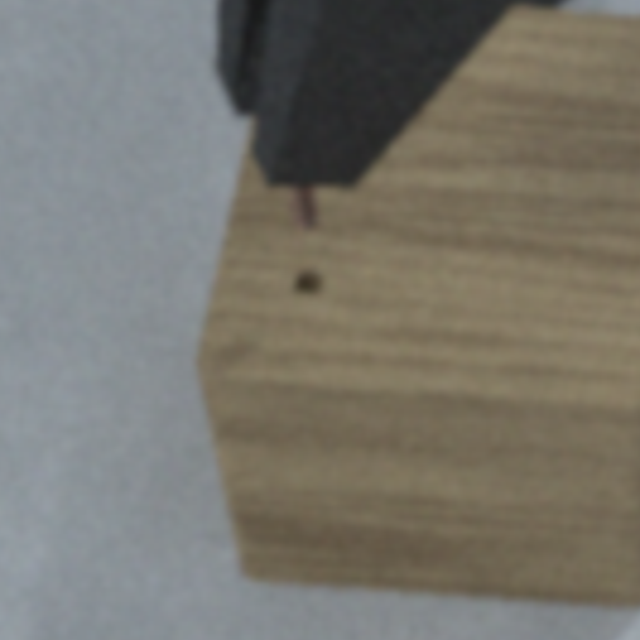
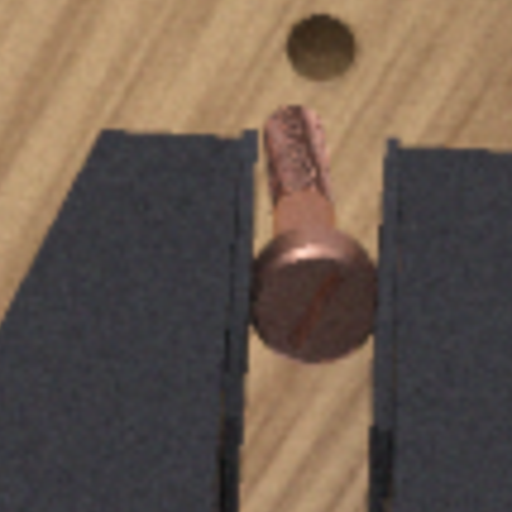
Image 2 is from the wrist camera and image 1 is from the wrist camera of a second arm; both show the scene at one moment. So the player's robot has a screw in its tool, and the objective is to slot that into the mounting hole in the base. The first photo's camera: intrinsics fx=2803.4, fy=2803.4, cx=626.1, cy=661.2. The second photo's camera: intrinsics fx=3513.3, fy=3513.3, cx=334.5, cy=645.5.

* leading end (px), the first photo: [306, 223]
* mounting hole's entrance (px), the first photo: [308, 280]
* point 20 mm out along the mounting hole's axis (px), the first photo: [290, 163]
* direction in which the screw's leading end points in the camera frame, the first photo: [-0.02, 0.62, 0.78]
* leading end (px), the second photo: [293, 132]
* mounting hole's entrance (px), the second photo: [320, 50]
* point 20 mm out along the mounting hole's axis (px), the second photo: [313, 188]
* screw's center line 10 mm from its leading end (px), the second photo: [304, 218]
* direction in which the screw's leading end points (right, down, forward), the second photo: [-0.06, -0.52, 0.85]
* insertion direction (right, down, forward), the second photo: [0.01, -0.46, 0.89]
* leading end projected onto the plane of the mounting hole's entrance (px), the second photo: [298, 59]
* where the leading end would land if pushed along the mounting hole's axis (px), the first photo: [316, 285]
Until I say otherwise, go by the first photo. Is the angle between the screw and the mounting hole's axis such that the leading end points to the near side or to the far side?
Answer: near side
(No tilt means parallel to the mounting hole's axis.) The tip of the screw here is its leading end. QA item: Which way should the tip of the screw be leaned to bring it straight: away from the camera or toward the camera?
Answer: The tip should be leaned 4.9° away from the camera.
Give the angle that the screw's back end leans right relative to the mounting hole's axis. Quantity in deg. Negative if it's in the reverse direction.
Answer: +2.3
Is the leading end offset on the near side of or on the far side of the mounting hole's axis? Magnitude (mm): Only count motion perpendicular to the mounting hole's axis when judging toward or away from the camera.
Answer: near side, 1.0 mm
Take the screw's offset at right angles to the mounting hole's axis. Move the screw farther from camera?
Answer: Yes
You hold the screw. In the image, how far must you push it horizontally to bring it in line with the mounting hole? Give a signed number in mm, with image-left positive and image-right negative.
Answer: +0.8 mm
